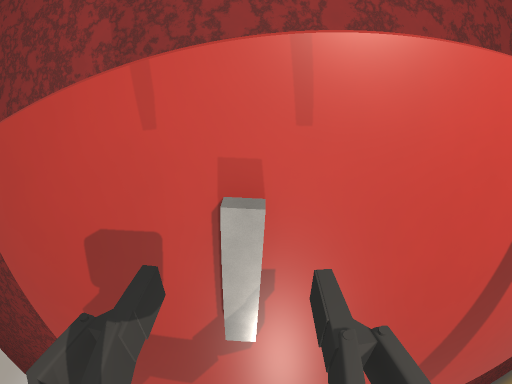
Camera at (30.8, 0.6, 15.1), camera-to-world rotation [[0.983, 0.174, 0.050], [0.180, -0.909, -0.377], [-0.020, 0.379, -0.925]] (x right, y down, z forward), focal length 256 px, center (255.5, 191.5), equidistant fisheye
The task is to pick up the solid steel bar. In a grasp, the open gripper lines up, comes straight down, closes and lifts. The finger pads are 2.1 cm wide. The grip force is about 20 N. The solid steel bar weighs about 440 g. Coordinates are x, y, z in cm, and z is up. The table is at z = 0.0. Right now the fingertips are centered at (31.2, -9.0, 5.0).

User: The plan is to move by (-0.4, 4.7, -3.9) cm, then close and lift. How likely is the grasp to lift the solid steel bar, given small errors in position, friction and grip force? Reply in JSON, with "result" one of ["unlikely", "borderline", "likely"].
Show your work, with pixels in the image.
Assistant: Open fingertips: (177, 176) and (315, 176)
Their height above the table: 1.1 cm
Way in: clear.
Between the pads: nothing. They close 0.7 cm to the side of it.
Answer: {"result": "unlikely"}

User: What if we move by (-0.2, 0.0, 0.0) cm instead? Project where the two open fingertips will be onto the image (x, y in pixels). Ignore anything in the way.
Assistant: (158, 280) and (308, 284)

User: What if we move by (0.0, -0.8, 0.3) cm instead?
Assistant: (160, 293) and (308, 298)

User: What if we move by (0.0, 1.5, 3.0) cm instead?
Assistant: (140, 301) and (332, 307)

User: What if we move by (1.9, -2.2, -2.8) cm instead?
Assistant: (201, 283) and (321, 283)
